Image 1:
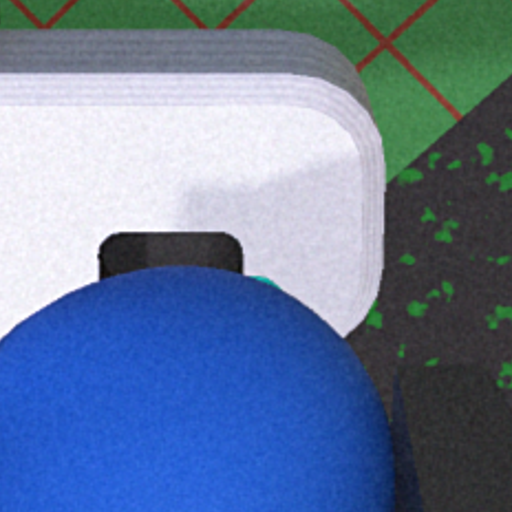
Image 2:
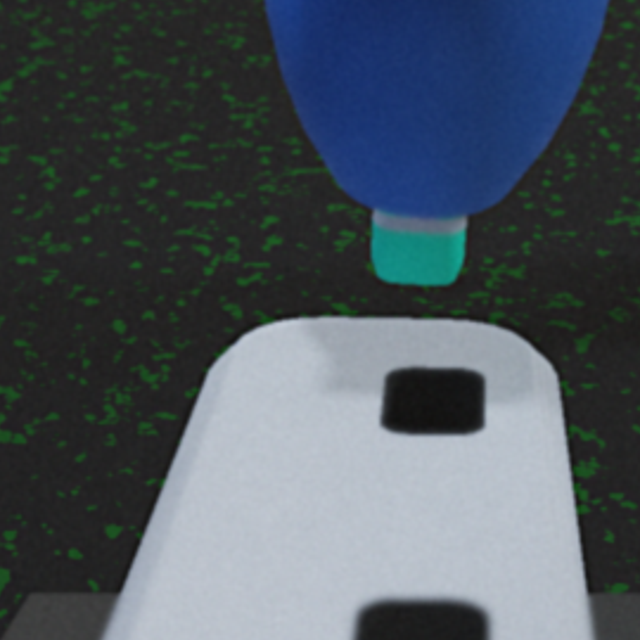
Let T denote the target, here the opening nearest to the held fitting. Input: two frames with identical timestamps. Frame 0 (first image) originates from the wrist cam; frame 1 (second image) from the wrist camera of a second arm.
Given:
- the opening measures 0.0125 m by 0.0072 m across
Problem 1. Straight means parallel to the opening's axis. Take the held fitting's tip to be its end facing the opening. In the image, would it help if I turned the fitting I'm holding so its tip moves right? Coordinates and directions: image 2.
Yes
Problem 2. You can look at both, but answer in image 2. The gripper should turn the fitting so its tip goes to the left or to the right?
So the tip goes to the right.
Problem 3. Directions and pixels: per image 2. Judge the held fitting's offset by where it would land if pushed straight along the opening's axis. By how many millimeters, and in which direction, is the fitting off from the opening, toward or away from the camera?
4.0 mm away from the camera
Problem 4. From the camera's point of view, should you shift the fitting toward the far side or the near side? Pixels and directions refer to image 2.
The near side
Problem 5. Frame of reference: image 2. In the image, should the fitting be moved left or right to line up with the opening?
Right
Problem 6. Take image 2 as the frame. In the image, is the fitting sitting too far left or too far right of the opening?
Left
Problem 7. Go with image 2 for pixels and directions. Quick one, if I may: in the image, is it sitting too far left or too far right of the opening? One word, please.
left
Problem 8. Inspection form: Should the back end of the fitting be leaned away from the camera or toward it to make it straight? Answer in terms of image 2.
The back end should be leaned 9° away from the camera.
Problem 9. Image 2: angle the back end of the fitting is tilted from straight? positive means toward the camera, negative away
+9°
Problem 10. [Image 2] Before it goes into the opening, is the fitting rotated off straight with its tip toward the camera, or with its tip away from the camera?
It's rotated with its tip away from the camera.
